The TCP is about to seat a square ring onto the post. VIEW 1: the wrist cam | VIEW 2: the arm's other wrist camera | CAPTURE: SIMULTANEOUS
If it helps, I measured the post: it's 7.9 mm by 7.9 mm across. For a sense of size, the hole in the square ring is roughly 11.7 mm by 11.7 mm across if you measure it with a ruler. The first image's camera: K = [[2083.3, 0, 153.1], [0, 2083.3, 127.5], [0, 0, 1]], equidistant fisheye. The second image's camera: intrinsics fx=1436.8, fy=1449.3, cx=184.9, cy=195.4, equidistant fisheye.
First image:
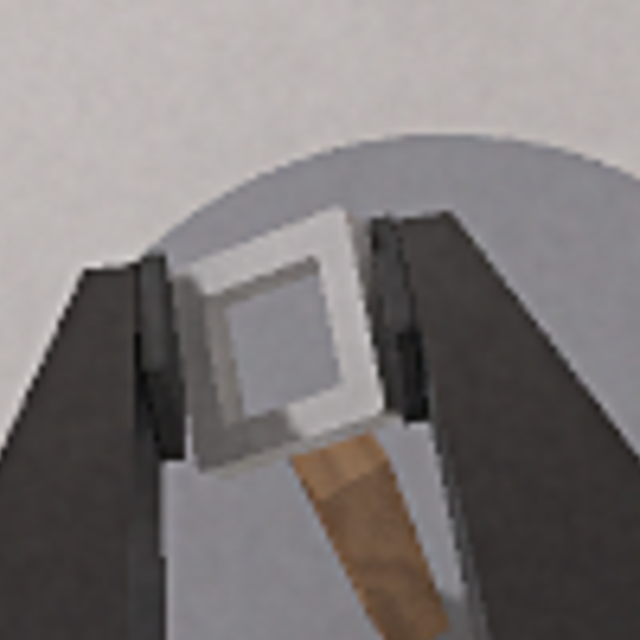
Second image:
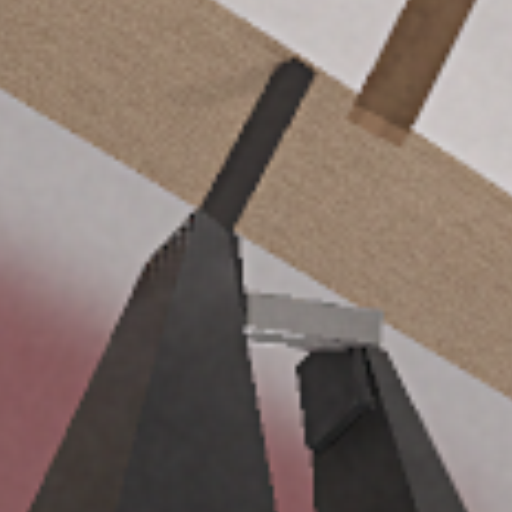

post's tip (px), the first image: [333, 448]
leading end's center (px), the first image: [294, 349]
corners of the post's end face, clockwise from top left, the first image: [279, 438], [348, 396], [389, 458], [319, 501]
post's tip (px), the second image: [377, 126]
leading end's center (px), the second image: [283, 306]
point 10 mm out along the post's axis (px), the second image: [341, 195]
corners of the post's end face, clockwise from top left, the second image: [353, 103], [409, 133], [399, 148], [345, 119]
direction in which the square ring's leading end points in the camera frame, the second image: [0.09, -0.98, 0.19]
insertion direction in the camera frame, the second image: [0.47, -0.86, 0.19]
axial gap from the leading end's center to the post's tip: 25.8 mm
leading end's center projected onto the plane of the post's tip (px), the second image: [377, 123]
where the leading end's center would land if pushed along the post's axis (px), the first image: [340, 456]
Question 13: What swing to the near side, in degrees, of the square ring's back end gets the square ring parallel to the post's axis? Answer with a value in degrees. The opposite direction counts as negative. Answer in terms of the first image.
-3
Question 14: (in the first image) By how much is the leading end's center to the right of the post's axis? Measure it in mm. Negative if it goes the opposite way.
0.3
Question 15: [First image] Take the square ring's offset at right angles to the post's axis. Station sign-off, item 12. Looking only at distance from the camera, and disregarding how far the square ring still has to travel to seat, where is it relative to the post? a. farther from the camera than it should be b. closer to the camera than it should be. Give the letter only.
b
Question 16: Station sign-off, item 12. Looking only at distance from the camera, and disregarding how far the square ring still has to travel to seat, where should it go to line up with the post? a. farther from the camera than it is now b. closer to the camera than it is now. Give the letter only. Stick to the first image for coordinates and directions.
a
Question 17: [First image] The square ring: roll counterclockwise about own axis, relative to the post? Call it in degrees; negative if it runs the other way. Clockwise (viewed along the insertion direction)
-22
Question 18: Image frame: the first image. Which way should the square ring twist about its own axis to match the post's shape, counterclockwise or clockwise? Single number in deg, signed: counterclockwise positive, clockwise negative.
22
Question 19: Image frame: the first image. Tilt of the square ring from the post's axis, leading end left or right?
right
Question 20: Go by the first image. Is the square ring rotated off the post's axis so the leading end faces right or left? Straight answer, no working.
right
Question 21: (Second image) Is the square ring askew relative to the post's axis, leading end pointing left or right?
left
